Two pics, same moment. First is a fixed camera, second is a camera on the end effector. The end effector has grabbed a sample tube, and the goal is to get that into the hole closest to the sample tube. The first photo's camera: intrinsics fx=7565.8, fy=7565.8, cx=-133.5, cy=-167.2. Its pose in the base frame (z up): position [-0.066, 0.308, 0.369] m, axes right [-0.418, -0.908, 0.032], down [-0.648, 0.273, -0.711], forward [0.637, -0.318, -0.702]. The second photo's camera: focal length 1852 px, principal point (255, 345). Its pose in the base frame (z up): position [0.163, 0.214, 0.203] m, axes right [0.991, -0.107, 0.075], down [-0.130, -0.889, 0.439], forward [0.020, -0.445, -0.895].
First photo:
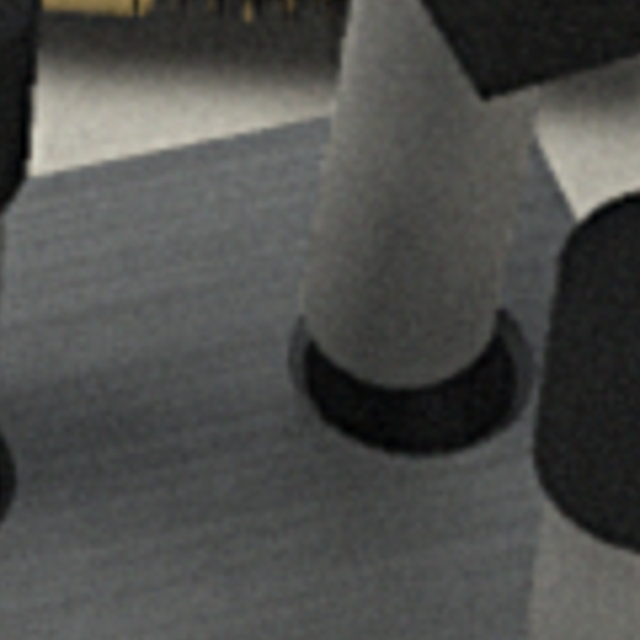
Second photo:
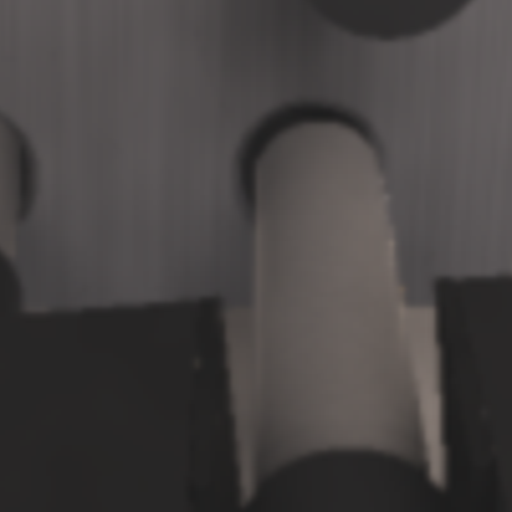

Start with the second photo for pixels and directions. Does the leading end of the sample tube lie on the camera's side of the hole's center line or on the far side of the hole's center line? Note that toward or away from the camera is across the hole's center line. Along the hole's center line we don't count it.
camera's side

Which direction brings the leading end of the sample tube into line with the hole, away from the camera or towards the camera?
away

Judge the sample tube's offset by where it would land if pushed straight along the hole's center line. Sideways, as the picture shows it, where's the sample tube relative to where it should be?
Too far right

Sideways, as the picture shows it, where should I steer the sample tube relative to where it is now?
Further left

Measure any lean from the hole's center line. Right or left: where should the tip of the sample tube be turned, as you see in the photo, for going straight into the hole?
left

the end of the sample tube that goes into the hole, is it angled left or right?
right
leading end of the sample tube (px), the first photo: (395, 316)
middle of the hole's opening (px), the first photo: (411, 363)
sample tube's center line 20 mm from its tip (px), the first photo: (439, 89)
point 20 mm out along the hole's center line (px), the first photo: (442, 119)
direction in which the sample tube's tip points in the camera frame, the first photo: [-0.07, 0.66, 0.75]
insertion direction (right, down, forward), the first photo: [-0.03, 0.71, 0.70]
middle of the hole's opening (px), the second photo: (309, 174)
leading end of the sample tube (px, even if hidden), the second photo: (318, 177)
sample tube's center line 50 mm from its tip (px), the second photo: (341, 475)
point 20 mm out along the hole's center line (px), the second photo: (335, 265)
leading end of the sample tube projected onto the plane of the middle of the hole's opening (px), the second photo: (313, 161)
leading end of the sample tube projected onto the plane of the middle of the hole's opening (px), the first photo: (389, 363)

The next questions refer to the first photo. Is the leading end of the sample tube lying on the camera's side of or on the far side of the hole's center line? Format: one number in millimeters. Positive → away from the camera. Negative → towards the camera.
-0.2

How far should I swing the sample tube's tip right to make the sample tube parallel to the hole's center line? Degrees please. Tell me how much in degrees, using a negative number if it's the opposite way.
2

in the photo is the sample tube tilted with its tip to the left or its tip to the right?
left

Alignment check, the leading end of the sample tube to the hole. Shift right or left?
right

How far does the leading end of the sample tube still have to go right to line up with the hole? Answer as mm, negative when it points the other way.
1.2
